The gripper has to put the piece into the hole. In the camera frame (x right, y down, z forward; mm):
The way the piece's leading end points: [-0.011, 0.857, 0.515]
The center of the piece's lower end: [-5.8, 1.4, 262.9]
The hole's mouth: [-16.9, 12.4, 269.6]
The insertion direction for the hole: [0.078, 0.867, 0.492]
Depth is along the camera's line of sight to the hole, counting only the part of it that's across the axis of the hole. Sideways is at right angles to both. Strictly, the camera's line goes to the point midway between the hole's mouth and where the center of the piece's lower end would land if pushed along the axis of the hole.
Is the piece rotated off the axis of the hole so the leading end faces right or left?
left
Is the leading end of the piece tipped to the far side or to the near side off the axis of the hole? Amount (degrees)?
2.0° to the far side
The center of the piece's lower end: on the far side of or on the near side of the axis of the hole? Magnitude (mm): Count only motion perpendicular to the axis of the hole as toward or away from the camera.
1.6 mm to the near side
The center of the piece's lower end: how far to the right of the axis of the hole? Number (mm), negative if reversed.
12.0
